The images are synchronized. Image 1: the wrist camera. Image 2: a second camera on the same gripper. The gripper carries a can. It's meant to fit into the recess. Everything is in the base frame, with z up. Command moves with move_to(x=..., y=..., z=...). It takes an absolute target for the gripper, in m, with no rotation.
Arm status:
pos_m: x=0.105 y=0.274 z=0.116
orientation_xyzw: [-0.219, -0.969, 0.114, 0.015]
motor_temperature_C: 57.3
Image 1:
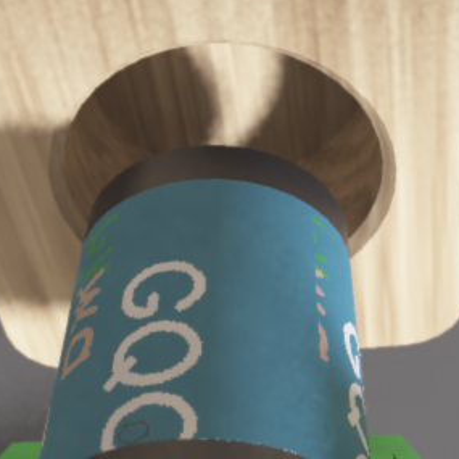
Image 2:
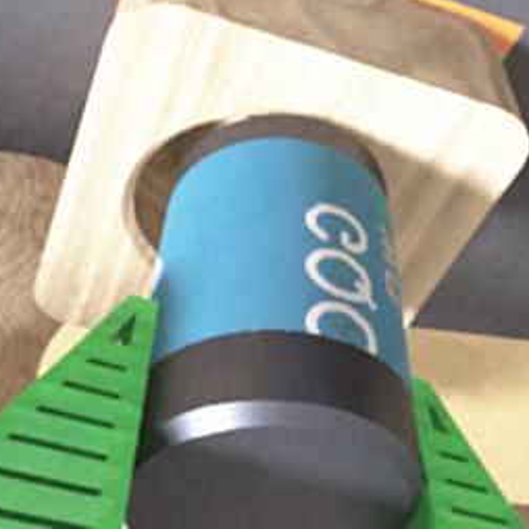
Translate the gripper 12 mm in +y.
move_to(x=0.105, y=0.286, z=0.116)
